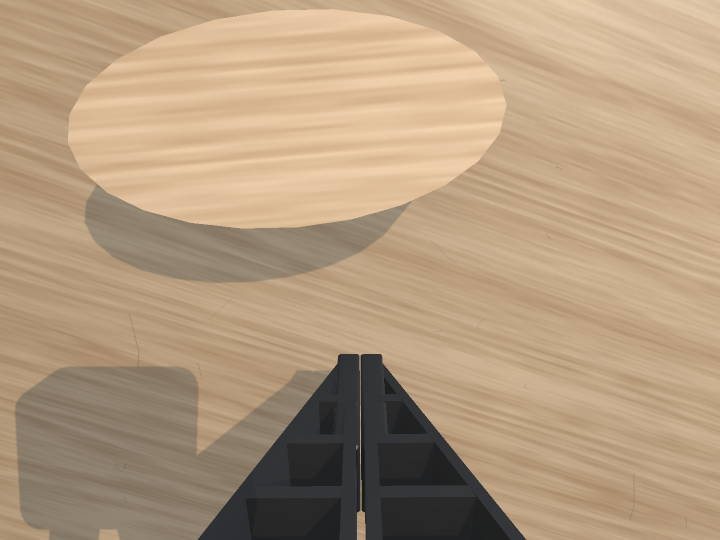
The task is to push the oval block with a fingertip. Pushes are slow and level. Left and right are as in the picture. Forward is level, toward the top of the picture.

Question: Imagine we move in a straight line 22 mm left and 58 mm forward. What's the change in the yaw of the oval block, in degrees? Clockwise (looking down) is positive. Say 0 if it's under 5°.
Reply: 14

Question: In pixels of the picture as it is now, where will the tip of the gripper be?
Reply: [263, 143]

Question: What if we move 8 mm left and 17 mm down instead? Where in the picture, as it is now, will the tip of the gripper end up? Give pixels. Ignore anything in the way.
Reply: [331, 355]

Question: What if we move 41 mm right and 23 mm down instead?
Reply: [501, 347]
